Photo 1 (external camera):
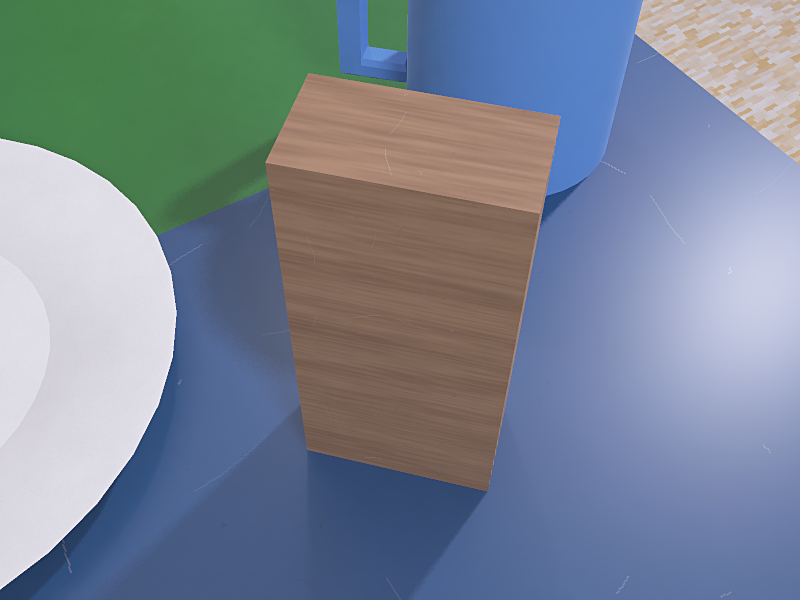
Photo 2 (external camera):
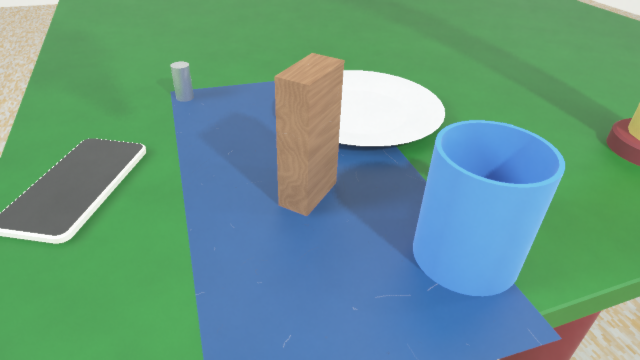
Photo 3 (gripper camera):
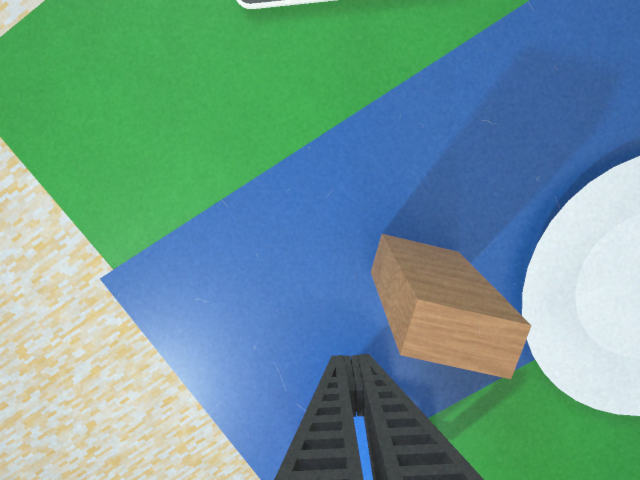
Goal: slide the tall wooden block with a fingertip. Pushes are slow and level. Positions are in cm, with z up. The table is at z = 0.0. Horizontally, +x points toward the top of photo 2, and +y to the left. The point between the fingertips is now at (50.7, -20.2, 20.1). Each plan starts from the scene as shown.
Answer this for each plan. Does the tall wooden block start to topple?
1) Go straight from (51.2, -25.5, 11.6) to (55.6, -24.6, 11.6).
Yes
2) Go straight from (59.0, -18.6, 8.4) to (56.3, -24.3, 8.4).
Yes
